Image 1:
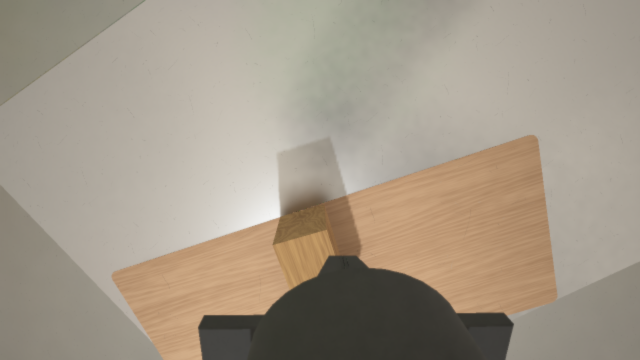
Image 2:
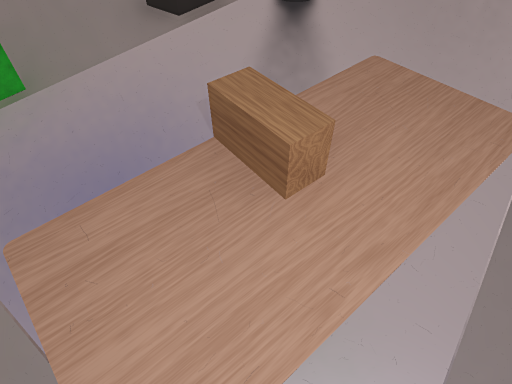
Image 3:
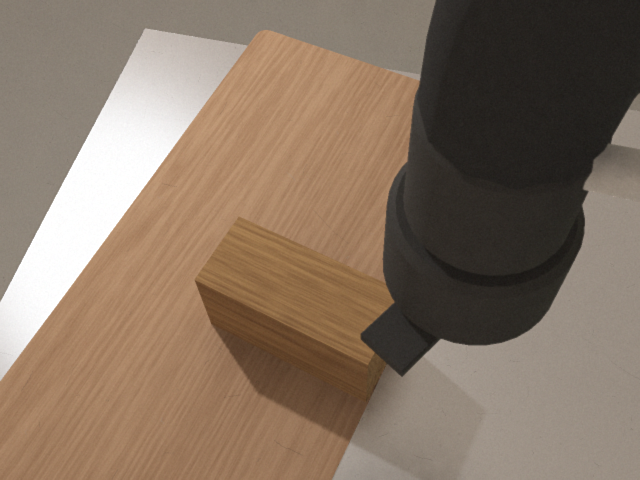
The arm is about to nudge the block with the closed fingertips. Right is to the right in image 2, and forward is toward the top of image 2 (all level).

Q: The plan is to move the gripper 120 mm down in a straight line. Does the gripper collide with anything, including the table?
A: No.
